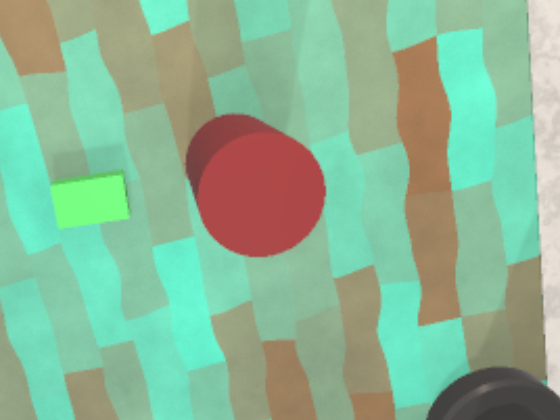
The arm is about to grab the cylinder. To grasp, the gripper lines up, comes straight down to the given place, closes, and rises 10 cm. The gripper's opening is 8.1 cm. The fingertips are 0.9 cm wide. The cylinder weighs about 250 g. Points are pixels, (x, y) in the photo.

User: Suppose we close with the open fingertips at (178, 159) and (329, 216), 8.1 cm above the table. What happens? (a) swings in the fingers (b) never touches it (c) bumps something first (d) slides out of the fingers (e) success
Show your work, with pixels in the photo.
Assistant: Way in: clear.
The fingers overlap it by 1.9 cm from their tips.
Width at the pads: 5.8 cm
Once gripped, the pads press on it head-on.
Weight: about 250 g
Center of mass: (245, 176), 0.0 cm horizontally from the middle of where it's gripped
The pads can hold that.
Answer: e
